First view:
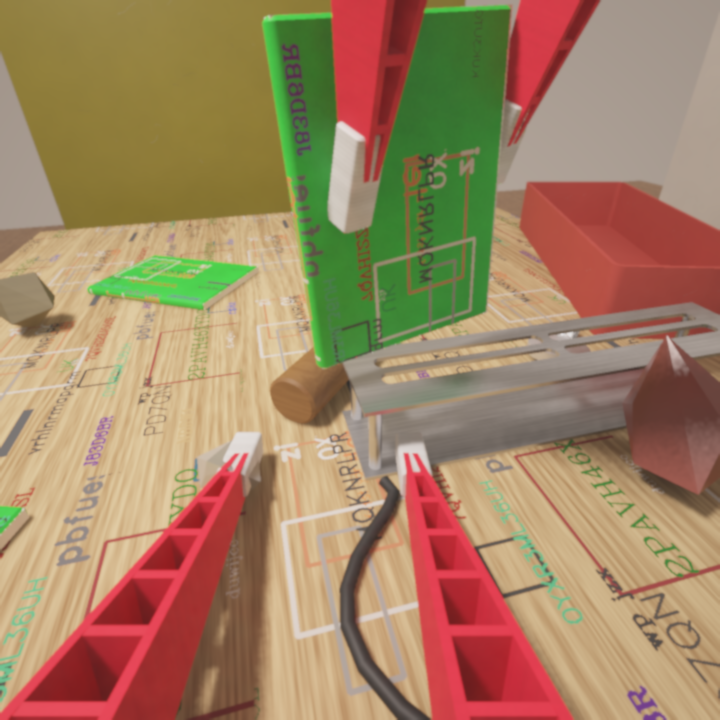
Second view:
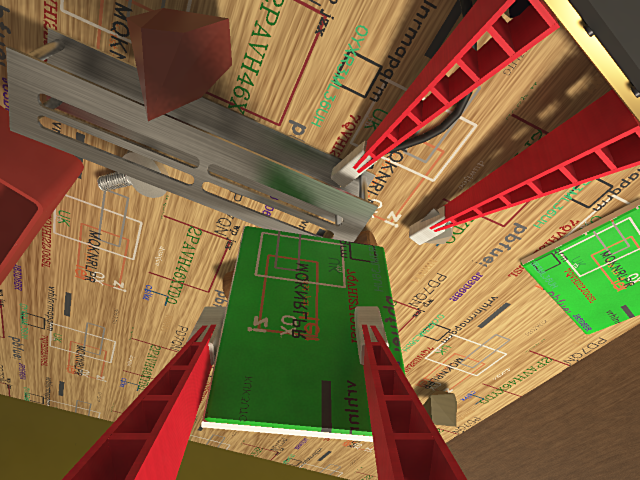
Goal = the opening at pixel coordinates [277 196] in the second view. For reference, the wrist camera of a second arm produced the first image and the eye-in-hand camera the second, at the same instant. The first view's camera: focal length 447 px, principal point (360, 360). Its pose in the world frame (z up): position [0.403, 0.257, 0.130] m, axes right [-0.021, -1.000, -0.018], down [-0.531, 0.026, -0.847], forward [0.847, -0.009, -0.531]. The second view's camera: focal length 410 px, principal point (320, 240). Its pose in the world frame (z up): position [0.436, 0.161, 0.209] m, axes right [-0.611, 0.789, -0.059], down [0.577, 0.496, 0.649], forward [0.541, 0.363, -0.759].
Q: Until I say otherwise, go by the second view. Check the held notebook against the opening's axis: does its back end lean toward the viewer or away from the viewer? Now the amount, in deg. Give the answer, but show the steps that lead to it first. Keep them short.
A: If it were straight, the held notebook would be seen about 41° from end-on
It's seen about 42° from end-on
Its back end leans 42 - 41 = 1° away from the viewer, so its leading end points toward the viewer
=> away, 1°
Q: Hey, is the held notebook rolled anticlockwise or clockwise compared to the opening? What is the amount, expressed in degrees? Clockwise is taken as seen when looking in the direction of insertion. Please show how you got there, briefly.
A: Across its leading end, its midline runs from (246, 229) to (381, 249)
Matched to the opening, that would run from (249, 217) to (374, 260)
So it's rolled about 13° anticlockwise
=> anticlockwise, 13°
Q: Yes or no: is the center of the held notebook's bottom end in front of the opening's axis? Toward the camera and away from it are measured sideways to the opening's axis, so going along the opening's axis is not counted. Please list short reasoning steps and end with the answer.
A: The second view: leading end at (315, 239), opening at (277, 196)
The first view: leading end at (407, 336), opening at (473, 364)
Let g be the gap along the axis, d the offset away from the second view's camera, and s the offset to the right in the second view
s ≈ 23.0 mm
In the second view it looks 17.0 mm out along the axis: 0.58 g + 0.81 d - 0.07 s = 17.0
In the first view it looks 7.4 mm out along the axis: 0.85 g + 0.37 d - 0.38 s = 7.4
Solving: g = 13.1 mm, d = 13.6 mm
=> no
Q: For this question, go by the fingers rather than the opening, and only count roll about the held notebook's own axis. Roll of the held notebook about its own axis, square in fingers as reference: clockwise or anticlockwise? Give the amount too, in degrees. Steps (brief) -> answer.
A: Across its leading end, its midline runs from (246, 229) to (381, 249)
Square in the fingers, that would run from (246, 239) to (383, 239)
So it's rolled about 12° clockwise
=> clockwise, 12°
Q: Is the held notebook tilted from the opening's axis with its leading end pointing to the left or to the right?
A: left
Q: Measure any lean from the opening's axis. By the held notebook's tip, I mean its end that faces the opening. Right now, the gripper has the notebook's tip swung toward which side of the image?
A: Left
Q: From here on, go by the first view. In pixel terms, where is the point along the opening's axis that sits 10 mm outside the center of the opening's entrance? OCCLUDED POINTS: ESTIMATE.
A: (476, 343)
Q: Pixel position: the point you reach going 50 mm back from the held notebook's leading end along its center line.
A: (403, 204)
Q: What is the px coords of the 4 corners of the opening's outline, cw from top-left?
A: (381, 373), (550, 347), (561, 356), (386, 384)
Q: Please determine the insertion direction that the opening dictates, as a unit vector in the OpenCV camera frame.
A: [0.02, 0.85, 0.53]
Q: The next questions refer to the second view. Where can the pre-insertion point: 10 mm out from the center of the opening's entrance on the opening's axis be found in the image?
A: (275, 208)
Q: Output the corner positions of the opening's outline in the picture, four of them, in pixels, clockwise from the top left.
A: (210, 162), (344, 218), (338, 227), (207, 174)
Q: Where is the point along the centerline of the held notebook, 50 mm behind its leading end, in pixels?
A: (314, 316)
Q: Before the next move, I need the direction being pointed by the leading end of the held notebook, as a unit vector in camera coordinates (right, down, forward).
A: [0.00, -0.67, 0.74]
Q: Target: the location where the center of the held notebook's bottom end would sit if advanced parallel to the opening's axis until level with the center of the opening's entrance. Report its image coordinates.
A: (316, 224)
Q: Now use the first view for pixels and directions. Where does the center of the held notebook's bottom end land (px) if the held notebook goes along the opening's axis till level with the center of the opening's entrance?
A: (405, 364)
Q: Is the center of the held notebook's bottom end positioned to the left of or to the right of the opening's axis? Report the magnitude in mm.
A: left, 26.5 mm
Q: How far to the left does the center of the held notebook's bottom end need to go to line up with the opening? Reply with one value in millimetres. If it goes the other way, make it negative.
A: -26.5
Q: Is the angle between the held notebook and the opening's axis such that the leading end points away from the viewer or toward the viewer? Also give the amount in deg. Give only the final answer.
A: away, 2°
